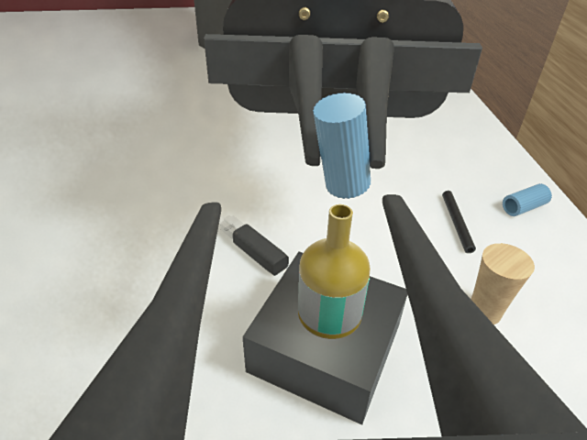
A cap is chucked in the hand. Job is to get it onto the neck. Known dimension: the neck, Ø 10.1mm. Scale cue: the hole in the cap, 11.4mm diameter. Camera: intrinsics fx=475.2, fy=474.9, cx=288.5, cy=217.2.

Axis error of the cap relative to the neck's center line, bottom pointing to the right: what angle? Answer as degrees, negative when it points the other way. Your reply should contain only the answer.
10.1
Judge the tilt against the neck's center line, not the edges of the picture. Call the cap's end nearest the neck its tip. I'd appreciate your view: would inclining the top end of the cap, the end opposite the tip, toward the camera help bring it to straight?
No
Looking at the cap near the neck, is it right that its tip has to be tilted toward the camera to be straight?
Yes
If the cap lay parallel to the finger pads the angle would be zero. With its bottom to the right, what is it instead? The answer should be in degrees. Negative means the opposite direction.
10.6
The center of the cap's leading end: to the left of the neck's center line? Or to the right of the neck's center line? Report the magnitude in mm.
right, 1.5 mm
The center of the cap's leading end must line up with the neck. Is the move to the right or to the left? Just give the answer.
left
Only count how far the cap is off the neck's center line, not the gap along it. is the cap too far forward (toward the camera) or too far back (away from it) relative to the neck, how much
too far forward, 13.5 mm
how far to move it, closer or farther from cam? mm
farther, 13.5 mm
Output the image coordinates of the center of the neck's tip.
[341, 211]
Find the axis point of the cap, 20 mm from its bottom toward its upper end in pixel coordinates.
[342, 138]
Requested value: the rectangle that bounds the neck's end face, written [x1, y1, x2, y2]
[328, 203, 353, 219]
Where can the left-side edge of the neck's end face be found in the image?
[329, 210]
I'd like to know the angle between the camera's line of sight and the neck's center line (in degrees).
49.9°
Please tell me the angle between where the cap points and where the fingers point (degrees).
94.6°
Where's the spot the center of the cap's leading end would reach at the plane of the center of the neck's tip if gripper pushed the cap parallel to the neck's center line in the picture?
[342, 233]
